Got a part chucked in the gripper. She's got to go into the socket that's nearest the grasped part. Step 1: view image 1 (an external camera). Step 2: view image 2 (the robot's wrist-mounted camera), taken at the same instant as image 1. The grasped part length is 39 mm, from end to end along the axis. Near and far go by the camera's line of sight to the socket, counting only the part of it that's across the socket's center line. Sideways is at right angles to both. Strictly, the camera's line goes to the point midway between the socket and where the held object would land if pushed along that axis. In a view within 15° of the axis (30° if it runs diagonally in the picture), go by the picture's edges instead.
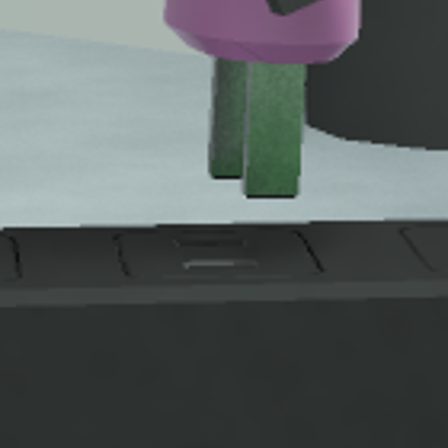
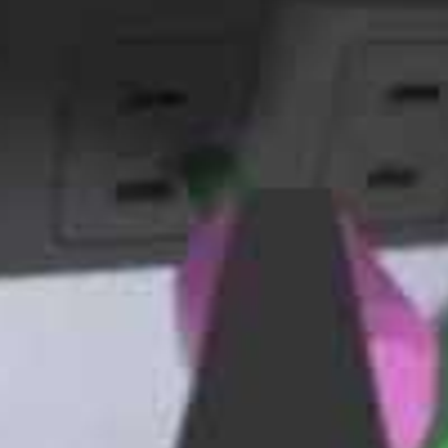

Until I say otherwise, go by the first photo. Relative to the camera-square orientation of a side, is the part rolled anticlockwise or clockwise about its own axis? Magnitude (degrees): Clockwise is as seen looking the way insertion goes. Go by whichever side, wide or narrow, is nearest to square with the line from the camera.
19 degrees anticlockwise
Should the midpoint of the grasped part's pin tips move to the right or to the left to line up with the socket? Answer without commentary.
left
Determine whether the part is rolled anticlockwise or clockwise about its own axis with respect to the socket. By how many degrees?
13 degrees anticlockwise
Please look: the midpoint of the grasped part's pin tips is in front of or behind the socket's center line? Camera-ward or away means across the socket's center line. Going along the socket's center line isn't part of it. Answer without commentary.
in front
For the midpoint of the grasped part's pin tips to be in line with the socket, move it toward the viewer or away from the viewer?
away
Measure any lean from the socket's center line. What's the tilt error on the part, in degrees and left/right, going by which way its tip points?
3° left
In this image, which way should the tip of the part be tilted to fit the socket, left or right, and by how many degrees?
Right, 3 degrees
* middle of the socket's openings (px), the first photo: [216, 253]
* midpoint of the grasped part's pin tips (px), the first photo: [252, 187]
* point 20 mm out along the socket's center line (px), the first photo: [215, 80]
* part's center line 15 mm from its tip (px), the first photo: [258, 57]
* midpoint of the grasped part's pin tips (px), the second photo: [201, 200]
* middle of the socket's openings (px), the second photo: [152, 146]
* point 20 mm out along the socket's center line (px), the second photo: [204, 244]
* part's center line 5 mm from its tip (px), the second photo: [217, 224]
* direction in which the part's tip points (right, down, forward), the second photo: [-0.38, -0.54, 0.75]
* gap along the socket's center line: 8.0 mm
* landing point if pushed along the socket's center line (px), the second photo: [180, 163]
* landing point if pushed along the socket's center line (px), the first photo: [252, 256]
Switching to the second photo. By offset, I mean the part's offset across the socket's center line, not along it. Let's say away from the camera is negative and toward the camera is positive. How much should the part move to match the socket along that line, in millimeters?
+4.3 mm
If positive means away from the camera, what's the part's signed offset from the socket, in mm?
+4.3 mm
